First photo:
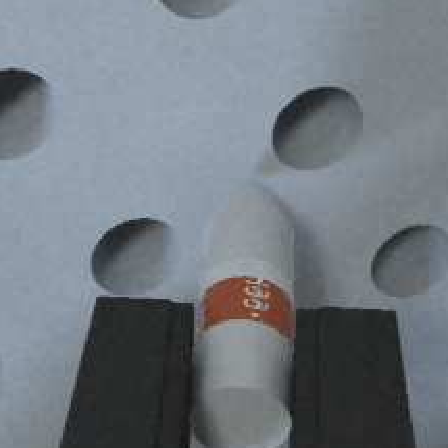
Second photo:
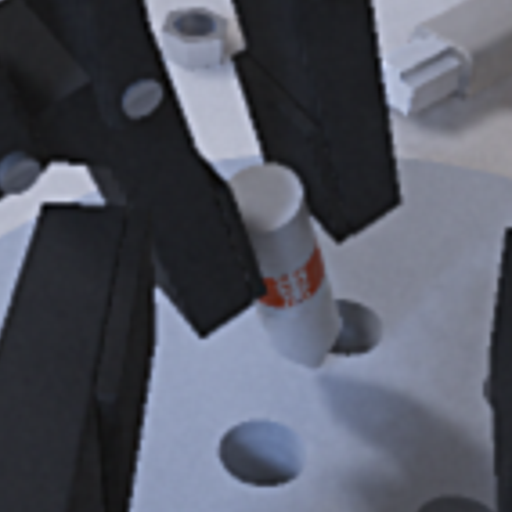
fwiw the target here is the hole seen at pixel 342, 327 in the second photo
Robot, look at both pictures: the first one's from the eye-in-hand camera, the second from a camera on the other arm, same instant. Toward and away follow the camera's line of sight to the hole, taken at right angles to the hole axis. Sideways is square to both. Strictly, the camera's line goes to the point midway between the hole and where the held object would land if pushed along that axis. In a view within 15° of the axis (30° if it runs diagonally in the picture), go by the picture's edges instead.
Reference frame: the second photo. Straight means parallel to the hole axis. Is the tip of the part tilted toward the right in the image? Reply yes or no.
yes
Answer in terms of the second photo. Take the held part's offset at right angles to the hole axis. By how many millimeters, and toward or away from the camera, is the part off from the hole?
10.5 mm toward the camera.
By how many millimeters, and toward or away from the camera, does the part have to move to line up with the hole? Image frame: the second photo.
10.5 mm away from the camera.
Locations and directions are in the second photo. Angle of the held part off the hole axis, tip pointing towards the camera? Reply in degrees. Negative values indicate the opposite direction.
-17
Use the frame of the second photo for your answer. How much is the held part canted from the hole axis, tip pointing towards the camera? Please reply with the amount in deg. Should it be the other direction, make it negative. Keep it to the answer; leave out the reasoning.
-17
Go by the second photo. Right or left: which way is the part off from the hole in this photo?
It's off to the left.
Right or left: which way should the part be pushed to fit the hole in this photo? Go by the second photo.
It should be pushed to the right.
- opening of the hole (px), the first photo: (317, 129)
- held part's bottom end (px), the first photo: (251, 187)
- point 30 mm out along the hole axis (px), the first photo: (413, 261)
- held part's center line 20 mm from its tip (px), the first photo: (246, 291)
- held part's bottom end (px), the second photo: (313, 361)
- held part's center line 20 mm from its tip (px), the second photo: (289, 287)
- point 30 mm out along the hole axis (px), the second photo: (362, 171)
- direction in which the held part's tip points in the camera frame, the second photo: [0.22, 0.62, 0.76]
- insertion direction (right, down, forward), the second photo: [-0.04, 0.81, 0.59]
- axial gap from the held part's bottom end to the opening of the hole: 2.2 mm
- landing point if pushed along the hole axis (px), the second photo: (312, 372)
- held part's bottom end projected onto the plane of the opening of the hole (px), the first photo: (246, 178)
